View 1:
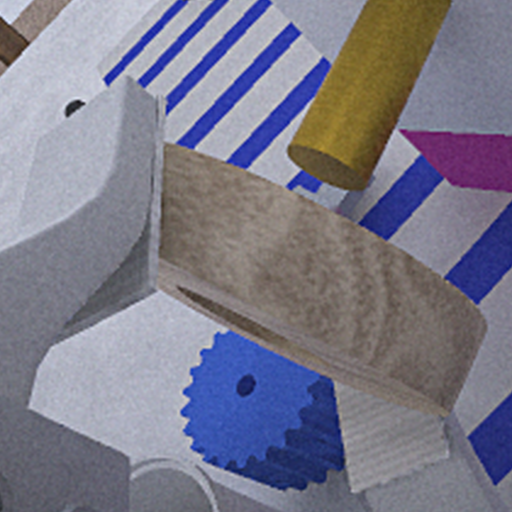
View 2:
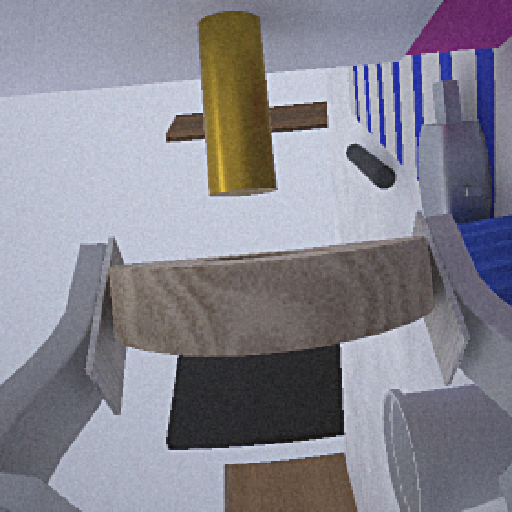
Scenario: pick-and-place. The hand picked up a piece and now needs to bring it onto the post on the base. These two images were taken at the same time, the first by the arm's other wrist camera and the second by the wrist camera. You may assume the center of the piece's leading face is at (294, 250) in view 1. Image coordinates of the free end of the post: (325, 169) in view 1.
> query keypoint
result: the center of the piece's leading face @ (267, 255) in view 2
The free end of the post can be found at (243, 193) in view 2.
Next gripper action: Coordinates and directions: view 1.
It's lined up and straight, so slide it straight on.
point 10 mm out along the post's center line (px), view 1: (294, 229)
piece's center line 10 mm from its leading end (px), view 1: (261, 311)
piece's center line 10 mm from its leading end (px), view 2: (273, 307)
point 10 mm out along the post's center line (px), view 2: (248, 246)
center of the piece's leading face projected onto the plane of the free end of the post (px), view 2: (261, 192)
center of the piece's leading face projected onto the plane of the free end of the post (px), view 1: (331, 179)
